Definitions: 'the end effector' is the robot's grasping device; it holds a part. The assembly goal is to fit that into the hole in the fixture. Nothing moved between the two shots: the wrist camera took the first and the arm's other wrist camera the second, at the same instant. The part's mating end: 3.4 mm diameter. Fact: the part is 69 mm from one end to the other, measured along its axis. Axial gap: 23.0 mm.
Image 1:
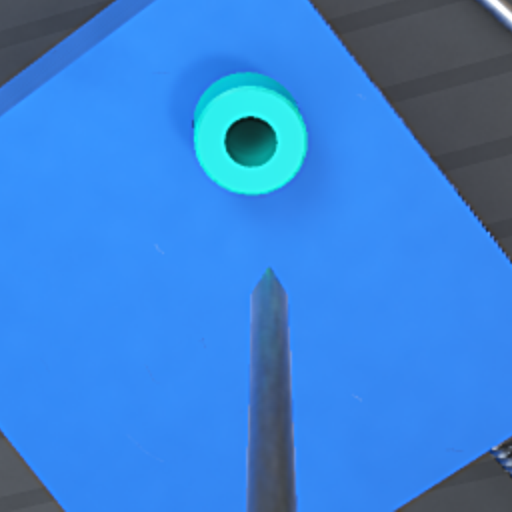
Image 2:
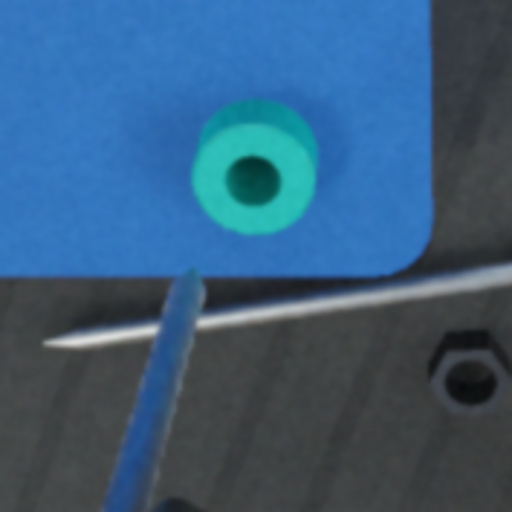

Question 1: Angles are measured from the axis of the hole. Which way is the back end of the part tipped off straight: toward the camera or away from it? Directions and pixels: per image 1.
The back end is tipped away from the camera.
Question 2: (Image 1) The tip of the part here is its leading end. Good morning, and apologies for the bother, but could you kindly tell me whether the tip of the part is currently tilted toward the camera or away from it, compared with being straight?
Toward
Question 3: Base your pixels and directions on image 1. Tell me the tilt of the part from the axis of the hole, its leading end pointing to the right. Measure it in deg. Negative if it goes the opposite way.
6
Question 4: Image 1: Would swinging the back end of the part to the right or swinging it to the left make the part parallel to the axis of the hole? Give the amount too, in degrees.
6° right
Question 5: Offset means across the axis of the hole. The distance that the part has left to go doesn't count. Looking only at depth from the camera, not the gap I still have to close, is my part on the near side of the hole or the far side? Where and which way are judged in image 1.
It's on the far side.
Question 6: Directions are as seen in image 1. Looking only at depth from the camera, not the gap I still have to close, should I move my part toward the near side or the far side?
Toward the near side.
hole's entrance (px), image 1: [250, 141]
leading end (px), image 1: [269, 269]
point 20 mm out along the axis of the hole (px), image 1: [265, 208]
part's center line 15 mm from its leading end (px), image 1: [270, 367]
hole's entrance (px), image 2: [253, 181]
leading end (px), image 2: [194, 269]
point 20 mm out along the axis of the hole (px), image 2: [238, 278]
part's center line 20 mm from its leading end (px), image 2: [165, 367]
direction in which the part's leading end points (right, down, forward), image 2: [0.07, -0.16, 0.98]
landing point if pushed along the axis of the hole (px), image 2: [216, 158]
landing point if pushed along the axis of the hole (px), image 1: [252, 180]
